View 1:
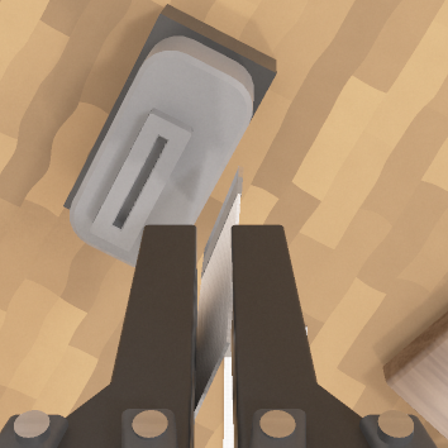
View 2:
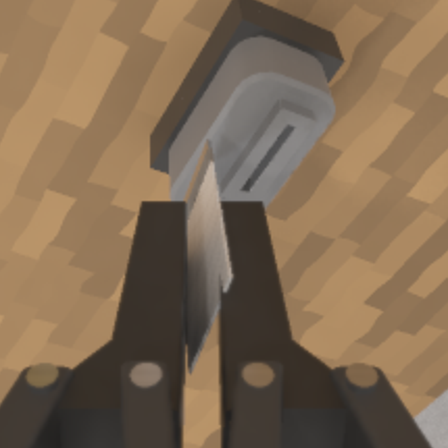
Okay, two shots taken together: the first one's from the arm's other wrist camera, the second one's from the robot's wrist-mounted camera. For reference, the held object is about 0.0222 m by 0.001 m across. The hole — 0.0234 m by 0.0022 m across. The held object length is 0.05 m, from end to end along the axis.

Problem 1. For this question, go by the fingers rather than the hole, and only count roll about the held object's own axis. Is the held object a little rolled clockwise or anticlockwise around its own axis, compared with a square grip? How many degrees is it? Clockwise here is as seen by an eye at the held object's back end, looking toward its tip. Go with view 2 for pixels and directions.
Clockwise, 19°
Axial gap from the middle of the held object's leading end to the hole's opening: 0.0081 m
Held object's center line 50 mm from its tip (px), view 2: (209, 326)
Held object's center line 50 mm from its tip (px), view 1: (205, 391)

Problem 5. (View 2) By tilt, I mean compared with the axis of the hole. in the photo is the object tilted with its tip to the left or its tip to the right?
left

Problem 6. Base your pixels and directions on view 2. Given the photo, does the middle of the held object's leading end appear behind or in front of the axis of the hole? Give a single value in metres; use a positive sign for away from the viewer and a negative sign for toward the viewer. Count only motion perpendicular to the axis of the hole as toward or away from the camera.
-0.0044

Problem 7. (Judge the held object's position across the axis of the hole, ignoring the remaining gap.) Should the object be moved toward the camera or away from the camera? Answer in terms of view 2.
away from the camera
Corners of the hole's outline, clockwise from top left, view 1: (158, 136), (167, 140), (121, 229), (112, 225)
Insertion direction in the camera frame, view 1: [0.06, -0.23, 0.97]
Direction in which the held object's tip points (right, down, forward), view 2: [-0.07, -0.38, 0.92]
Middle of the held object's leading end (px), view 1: (223, 209)
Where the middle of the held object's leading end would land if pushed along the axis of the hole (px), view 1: (225, 194)

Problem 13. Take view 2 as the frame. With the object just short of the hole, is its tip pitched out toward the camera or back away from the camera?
Back away from the camera

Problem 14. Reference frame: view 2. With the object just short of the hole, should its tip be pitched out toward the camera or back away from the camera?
Out toward the camera

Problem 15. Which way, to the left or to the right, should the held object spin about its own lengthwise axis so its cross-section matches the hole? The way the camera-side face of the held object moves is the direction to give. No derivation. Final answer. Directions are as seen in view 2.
Right

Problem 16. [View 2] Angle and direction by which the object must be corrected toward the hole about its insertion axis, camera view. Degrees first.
8° clockwise
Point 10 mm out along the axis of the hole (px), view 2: (273, 188)
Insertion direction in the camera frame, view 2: [-0.06, -0.57, 0.82]
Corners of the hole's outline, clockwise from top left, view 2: (287, 125), (295, 128), (248, 192), (240, 190)
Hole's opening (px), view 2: (267, 160)
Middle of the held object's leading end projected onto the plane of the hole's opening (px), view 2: (191, 156)
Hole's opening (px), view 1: (139, 183)

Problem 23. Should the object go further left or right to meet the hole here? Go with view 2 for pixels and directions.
right
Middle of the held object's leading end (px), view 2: (193, 179)

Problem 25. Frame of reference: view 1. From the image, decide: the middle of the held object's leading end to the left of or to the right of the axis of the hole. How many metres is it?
Right, 0.0187 m

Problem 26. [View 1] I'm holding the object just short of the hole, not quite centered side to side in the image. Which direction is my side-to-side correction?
Leftward.

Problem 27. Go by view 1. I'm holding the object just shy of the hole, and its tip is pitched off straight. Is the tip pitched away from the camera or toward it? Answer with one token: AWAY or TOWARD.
TOWARD

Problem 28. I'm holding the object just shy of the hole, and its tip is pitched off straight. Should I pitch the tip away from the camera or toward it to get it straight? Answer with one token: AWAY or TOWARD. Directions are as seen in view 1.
AWAY
